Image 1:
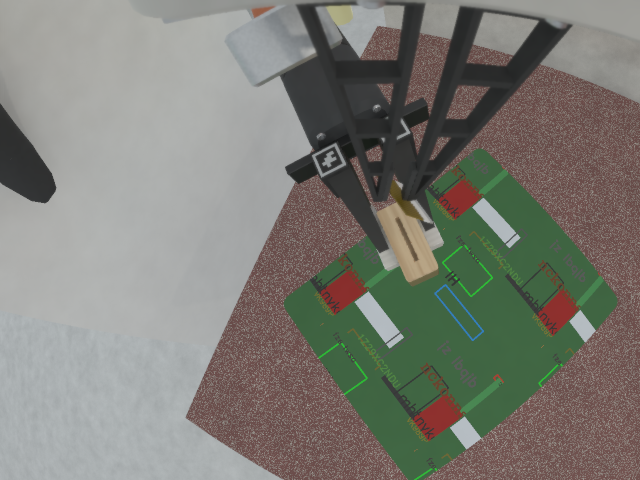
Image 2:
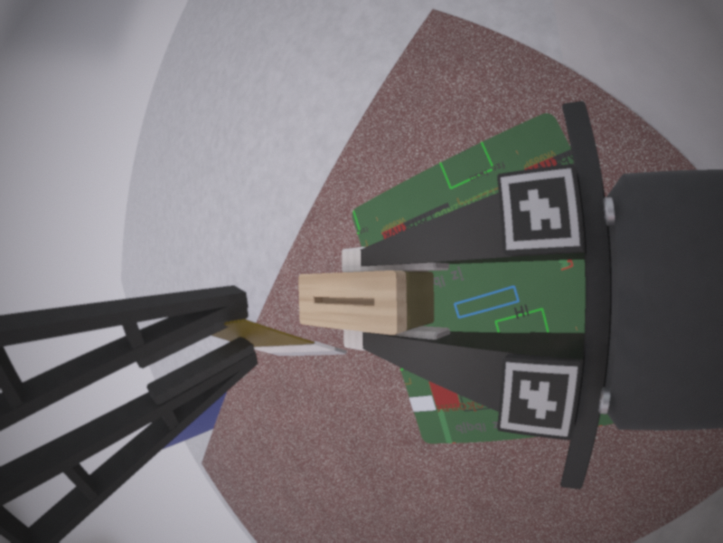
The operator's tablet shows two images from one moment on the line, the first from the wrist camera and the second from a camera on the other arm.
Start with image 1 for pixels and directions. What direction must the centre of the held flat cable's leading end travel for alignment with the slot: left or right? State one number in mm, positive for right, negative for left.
-10.4

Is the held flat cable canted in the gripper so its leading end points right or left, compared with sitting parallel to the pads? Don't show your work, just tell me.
right

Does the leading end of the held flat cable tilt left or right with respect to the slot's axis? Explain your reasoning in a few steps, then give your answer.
Leading end at (418, 203)
20 mm back along its center line: (397, 195)
If it were straight, that would be at (414, 186)
The difference has a component of 18.3 px left
At about 2.53 px/mm, that's 18.3 / 2.53 = 7.2 mm
Its rear end leans asin(7.2 / 20) = 21° that way, so its leading end points right
Answer: right

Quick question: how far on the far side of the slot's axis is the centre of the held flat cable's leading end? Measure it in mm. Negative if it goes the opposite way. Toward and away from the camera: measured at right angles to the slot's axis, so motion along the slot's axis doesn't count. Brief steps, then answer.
Image 1: leading end at (418, 203), slot at (406, 238)
Image 2: leading end at (309, 353), slot at (341, 301)
Let g be the gap along the axis, d the offset away from image 1's camera, and s the offset to the right in image 1
s ≈ 10.4 mm
In image 1 it looks 11.6 mm out along the axis: 0.27 g + 0.96 d - 0.11 s = 11.6
In image 2 it looks 8.7 mm out along the axis: 0.68 g - 0.72 d + 0.16 s = 8.7
Solving: g = 18.8 mm, d = 8.0 mm
Answer: 8.0

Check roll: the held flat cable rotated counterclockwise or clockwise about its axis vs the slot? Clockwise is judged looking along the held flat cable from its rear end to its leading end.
counterclockwise

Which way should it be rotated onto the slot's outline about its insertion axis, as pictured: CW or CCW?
CW

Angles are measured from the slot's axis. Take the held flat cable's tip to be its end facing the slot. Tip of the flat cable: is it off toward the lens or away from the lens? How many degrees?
Away from the lens, 2°

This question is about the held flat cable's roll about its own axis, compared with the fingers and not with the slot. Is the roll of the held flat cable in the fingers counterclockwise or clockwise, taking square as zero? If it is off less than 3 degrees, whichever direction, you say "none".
counterclockwise
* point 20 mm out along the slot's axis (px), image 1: (401, 227)
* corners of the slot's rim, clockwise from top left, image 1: (394, 218), (398, 216), (418, 259), (414, 261)
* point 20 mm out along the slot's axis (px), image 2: (287, 305)
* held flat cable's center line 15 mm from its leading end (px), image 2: (259, 339)
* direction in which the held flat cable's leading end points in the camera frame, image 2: [0.57, 0.36, 0.74]
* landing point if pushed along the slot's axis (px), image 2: (359, 341)
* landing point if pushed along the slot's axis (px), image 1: (421, 216)
